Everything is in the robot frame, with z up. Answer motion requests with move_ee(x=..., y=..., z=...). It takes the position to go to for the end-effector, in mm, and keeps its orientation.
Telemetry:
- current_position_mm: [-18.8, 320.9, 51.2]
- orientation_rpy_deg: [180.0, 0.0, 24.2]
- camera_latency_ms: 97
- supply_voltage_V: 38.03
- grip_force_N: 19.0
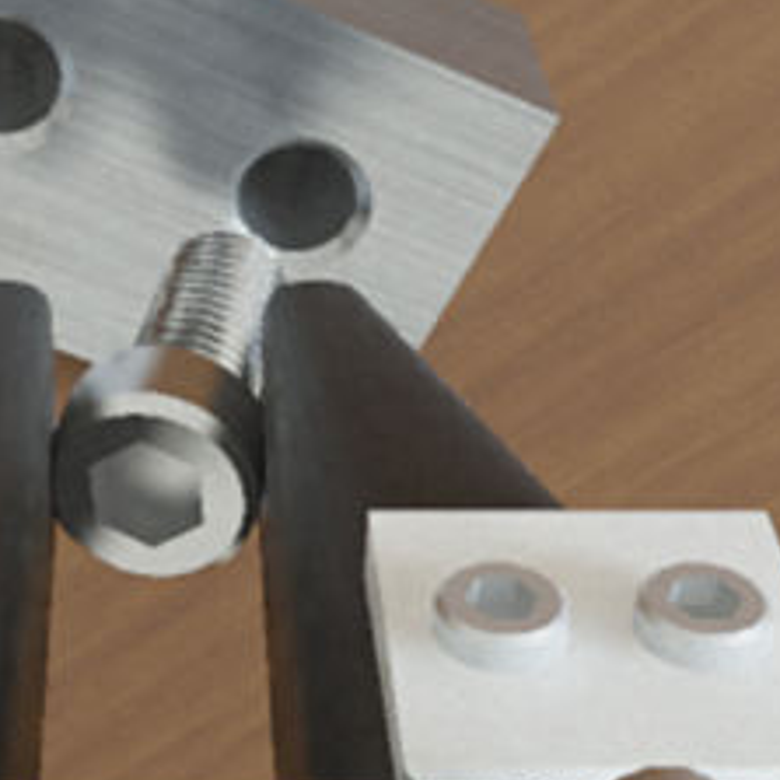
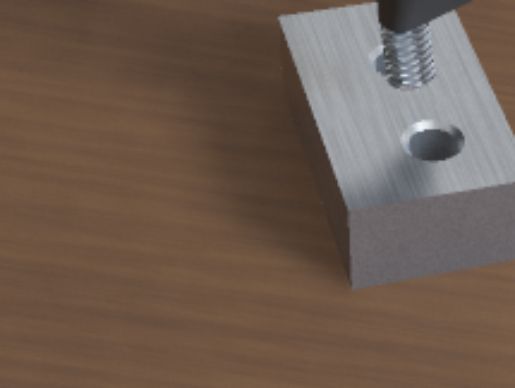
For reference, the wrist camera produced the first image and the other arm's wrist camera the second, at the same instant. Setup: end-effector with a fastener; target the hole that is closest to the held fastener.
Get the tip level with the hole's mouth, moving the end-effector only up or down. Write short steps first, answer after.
Now at [-18.8, 320.9, 51.2]
Move by [0.0, 0.0, -9.4]
x: -18.8 + 0.0 = -18.8
y: 320.9 + 0.0 = 320.9
z: 51.2 - 9.4 = 41.8
Answer: move_ee(x=-18.8, y=320.9, z=41.8)
